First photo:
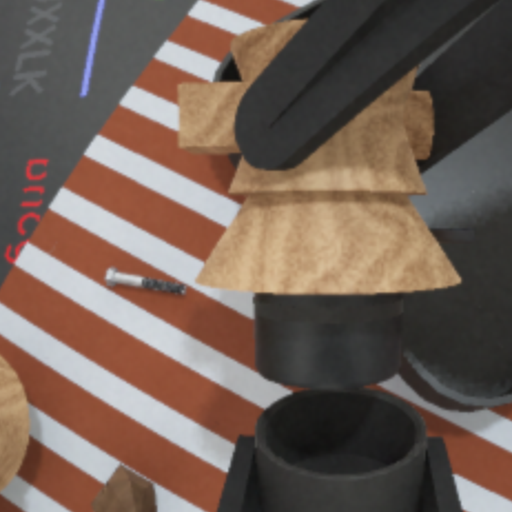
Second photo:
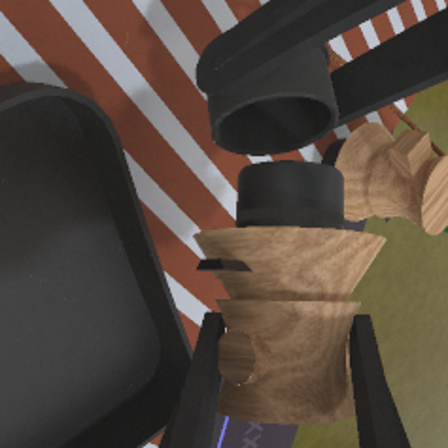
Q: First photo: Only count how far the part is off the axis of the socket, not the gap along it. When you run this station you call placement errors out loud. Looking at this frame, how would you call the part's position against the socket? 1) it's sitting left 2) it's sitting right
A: 1

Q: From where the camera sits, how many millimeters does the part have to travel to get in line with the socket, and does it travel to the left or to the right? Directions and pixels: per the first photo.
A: 3 mm, to the right

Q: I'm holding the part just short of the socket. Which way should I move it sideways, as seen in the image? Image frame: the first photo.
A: Right.

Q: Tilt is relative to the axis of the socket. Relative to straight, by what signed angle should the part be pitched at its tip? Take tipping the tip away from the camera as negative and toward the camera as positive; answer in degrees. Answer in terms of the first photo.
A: -14°

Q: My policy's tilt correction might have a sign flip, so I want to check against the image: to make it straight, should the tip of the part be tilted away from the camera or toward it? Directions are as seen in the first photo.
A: The tip should be tilted away from the camera.

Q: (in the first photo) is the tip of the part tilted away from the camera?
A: no
